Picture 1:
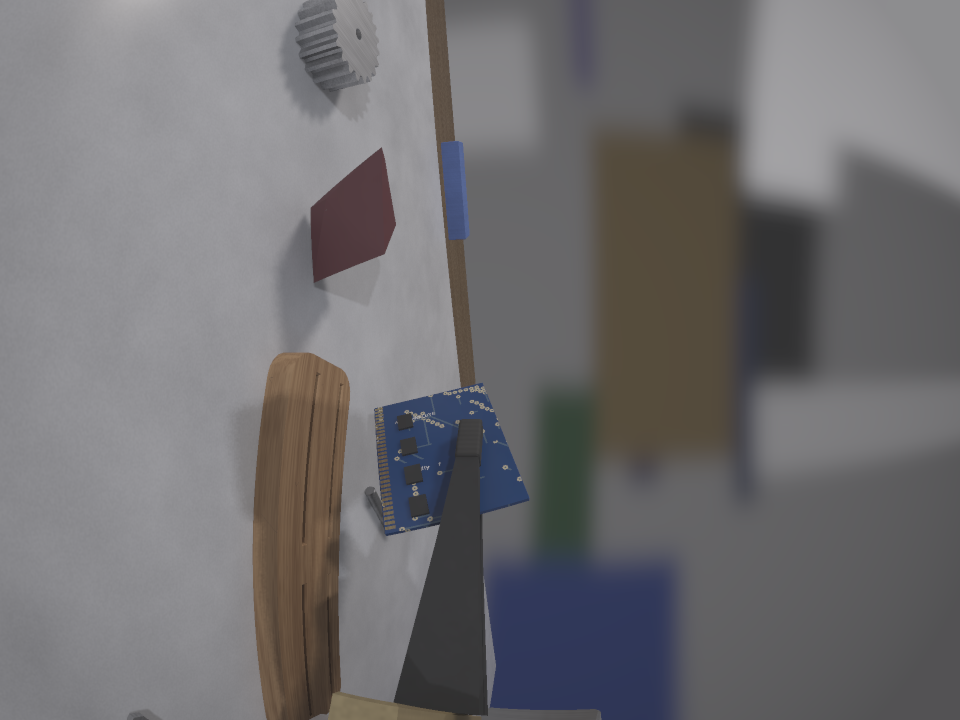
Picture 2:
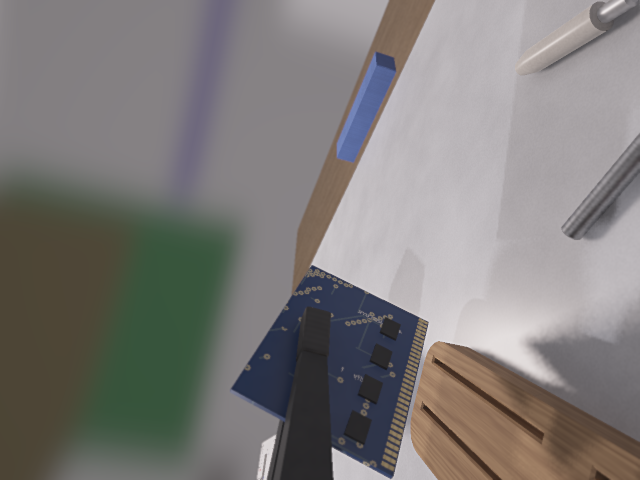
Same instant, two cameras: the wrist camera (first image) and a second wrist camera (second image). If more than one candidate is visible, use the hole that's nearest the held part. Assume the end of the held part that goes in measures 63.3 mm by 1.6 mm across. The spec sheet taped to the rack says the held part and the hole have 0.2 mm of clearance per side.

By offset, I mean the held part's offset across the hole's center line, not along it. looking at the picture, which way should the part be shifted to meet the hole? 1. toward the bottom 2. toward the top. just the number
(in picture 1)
1
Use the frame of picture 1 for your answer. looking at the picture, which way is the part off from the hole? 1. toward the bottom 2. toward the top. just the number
2
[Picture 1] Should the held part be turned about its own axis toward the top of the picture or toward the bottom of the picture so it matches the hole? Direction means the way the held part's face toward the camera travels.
Down
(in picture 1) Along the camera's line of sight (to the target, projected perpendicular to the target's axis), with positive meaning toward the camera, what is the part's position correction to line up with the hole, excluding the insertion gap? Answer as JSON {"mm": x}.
{"mm": -3.0}
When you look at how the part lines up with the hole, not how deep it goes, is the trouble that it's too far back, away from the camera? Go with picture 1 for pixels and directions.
No
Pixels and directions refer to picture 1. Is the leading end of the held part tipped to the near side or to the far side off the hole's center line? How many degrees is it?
12 degrees to the near side
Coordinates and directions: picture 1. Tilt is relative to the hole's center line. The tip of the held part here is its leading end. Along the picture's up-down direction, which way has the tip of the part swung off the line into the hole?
Downward
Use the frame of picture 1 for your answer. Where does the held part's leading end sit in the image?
[378, 464]
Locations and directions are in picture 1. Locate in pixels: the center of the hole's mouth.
[334, 461]
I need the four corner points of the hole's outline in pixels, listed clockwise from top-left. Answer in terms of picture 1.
[340, 386], [342, 387], [331, 535], [328, 535]
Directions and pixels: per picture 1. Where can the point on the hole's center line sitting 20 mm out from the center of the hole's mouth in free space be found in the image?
[378, 466]
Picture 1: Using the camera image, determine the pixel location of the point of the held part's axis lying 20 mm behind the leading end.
[428, 452]
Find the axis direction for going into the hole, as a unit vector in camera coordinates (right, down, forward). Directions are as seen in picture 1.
[-0.99, -0.01, 0.16]
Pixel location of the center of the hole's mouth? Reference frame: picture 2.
[475, 390]
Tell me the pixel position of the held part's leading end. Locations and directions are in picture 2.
[413, 387]
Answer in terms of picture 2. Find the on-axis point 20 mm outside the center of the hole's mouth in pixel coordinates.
[420, 380]
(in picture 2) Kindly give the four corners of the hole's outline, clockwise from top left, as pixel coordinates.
[434, 357], [540, 431], [538, 439], [433, 362]
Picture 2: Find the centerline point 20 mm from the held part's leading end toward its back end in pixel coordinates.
[357, 358]
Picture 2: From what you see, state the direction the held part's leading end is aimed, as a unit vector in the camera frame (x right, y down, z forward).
[0.89, 0.43, -0.11]
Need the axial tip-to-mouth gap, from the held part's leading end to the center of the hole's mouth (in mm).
21.2
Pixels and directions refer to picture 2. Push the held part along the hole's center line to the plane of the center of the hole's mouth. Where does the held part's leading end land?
[471, 397]
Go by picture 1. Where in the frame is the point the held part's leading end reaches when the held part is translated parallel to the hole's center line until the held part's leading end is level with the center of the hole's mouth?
[330, 458]
